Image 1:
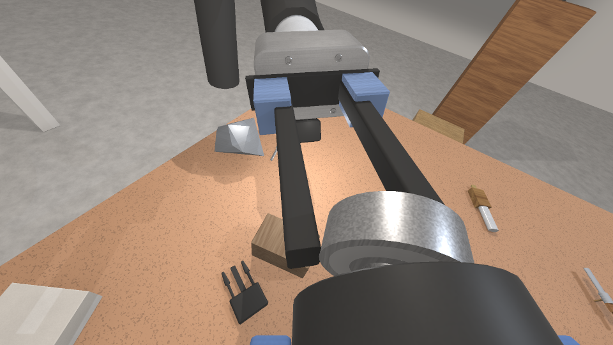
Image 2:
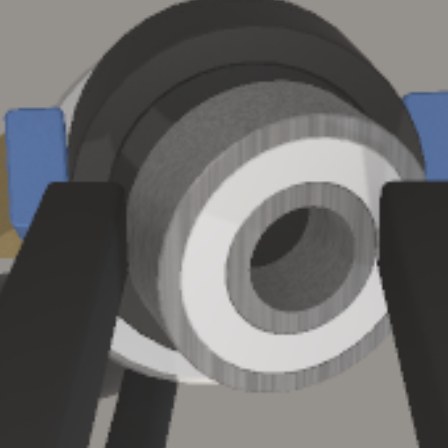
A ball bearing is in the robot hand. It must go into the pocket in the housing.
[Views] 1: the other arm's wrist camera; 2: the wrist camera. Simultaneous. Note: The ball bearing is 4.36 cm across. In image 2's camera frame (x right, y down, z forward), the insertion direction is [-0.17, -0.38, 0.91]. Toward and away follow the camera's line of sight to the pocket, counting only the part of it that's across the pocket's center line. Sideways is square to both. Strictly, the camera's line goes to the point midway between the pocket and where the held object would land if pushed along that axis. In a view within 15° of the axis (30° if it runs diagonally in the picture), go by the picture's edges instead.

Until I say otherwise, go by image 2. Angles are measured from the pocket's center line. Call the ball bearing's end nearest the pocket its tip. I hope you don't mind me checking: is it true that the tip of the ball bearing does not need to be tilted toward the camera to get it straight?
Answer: Yes
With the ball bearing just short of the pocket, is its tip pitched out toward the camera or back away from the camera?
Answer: Out toward the camera
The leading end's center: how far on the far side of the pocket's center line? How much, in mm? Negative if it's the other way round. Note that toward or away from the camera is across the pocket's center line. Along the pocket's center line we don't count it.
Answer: -0.2
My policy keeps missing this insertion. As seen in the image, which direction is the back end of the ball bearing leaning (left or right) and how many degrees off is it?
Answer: Right, 13 degrees
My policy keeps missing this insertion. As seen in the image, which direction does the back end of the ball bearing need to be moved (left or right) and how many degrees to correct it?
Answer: Left, 13 degrees
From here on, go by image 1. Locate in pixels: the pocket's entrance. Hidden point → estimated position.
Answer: x=395, y=302
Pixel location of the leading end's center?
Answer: x=389, y=274
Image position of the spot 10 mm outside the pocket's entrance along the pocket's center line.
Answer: x=386, y=266
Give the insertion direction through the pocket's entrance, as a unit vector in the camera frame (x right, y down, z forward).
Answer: [0.00, 0.71, -0.70]
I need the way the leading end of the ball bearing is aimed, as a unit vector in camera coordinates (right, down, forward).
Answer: [-0.26, 0.72, -0.64]
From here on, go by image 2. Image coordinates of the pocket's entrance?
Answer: x=252, y=203
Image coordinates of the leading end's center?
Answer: x=260, y=218
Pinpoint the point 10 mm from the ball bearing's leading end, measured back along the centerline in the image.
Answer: x=287, y=245
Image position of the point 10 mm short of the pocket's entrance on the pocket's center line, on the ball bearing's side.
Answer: x=261, y=226
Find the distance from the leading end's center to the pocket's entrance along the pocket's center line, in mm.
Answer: 7.5
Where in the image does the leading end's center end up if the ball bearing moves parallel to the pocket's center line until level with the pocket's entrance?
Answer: x=253, y=201
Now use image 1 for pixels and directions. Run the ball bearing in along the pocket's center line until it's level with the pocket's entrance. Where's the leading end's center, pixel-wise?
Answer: x=396, y=302
